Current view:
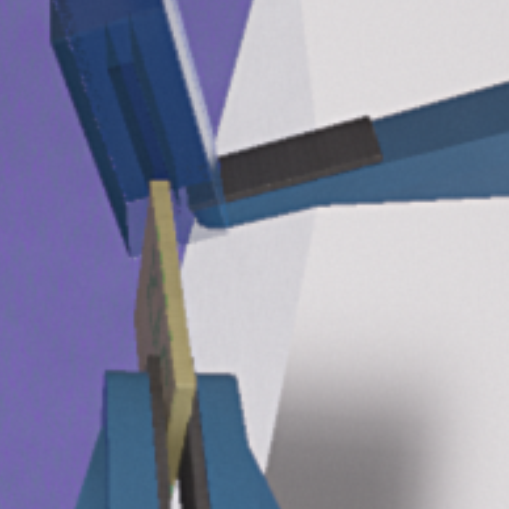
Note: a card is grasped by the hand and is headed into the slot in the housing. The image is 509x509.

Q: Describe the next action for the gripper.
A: Swing the card's back end 6° nearer to the camera, pivoting on its leading end. Turn it 20° anticlockwise, as seen from its back end. Shift the card 0.7 mm to the right and 5.5 mm nearer to the camera. Then guide it straight in.

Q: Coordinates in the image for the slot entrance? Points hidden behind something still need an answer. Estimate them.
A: (145, 145)

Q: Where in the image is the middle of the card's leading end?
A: (149, 252)

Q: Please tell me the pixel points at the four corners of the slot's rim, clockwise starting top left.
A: (107, 68), (132, 61), (180, 214), (158, 220)

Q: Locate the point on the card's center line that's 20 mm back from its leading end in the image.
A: (163, 372)

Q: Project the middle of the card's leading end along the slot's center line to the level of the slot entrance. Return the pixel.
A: (143, 179)

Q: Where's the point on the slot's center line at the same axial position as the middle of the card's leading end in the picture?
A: (152, 217)

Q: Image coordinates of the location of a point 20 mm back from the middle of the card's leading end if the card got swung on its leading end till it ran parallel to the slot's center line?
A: (158, 360)

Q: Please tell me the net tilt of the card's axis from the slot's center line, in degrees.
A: 6°
